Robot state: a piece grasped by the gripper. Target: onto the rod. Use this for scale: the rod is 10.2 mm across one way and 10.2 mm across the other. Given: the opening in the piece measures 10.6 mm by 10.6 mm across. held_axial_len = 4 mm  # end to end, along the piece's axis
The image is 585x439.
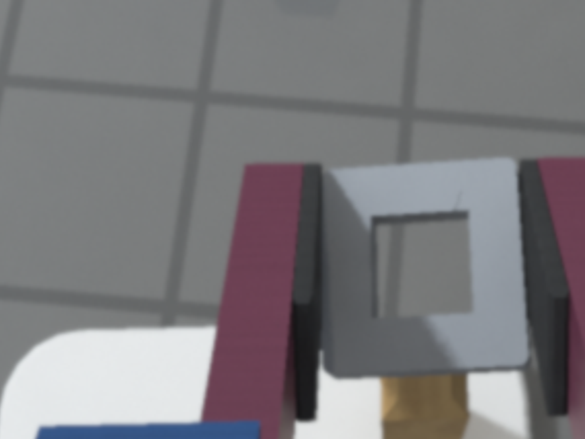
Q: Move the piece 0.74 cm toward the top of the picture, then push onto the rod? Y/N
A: No. That move goes the wrong way. Swing the piece's rear end 9° right, pivoting on its lower end. Move the piece 0.74 cm toward the bottom of the picture. Then push it straight on.
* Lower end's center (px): (426, 271)
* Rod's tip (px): (424, 369)
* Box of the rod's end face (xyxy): [396, 341, 452, 399]
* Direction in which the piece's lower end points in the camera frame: [0.17, 0.46, 0.87]
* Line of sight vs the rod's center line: 9°
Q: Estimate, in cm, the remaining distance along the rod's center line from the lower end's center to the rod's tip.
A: Can't tell exactly from nearly end-on: roughly 0.50 to 2.40 cm. A look from the side would help.
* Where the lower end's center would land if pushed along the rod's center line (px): (423, 303)
